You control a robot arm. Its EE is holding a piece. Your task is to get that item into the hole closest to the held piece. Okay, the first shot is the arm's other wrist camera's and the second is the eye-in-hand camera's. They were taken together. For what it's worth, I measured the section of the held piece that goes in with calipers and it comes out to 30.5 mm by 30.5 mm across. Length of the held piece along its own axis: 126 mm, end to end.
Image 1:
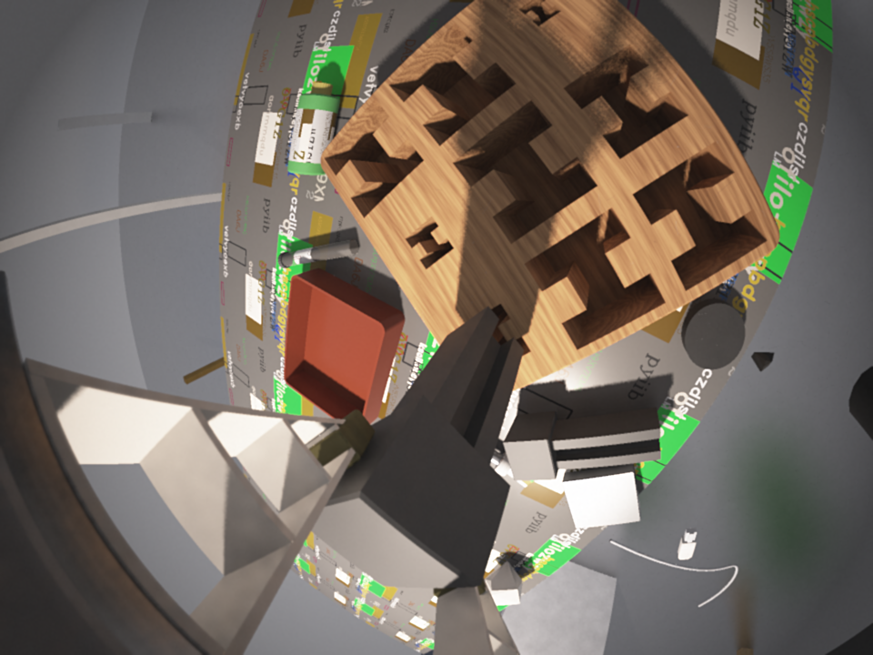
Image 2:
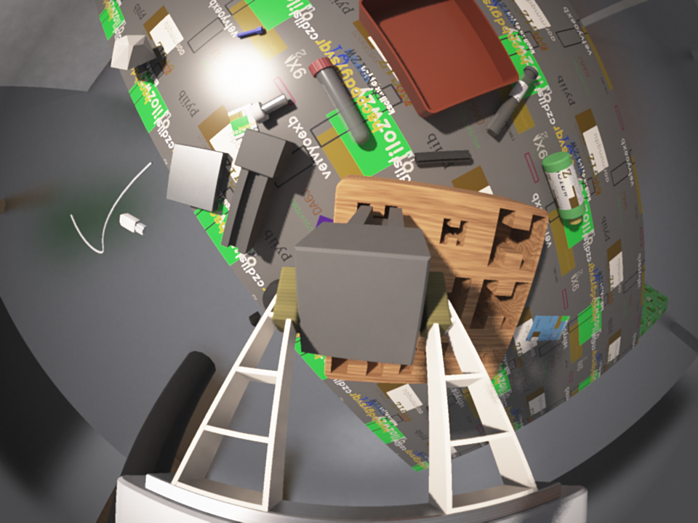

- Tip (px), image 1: (484, 342)
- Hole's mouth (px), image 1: (493, 340)
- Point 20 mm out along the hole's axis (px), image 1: (482, 354)
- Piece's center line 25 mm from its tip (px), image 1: (472, 366)
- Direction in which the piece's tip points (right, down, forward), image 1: [0.34, -0.43, 0.84]
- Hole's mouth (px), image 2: (375, 223)
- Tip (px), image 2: (380, 226)
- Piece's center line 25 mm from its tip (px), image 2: (378, 235)
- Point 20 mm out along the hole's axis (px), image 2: (377, 229)
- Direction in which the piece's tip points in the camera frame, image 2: [0.17, -0.35, 0.92]
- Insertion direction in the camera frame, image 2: [0.03, -0.35, 0.94]
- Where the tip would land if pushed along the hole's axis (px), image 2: (379, 223)
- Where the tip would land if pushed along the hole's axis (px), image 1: (490, 336)
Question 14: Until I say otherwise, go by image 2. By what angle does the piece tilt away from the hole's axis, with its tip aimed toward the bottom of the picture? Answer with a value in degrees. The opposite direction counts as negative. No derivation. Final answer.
0
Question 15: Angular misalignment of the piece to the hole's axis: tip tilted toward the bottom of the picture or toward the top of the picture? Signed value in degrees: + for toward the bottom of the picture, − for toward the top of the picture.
0
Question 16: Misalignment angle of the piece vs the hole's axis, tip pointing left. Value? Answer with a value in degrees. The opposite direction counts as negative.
-8
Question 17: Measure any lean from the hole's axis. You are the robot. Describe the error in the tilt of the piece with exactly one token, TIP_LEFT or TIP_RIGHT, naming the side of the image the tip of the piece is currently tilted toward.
TIP_RIGHT
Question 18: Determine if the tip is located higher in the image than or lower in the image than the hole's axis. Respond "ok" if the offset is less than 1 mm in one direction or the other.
ok
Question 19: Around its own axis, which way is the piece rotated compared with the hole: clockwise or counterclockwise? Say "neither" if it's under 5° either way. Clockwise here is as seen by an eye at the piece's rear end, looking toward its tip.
neither
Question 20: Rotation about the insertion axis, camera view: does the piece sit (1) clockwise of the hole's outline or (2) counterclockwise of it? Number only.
2
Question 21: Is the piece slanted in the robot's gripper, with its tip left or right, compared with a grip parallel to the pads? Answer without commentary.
Right
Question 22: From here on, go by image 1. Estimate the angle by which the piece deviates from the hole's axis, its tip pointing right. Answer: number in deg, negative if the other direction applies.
-6
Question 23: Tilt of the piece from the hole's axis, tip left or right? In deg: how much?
Left, 6°
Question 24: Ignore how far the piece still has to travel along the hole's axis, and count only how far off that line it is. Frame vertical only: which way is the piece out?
Toward the top
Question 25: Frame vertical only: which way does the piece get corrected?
Toward the bottom
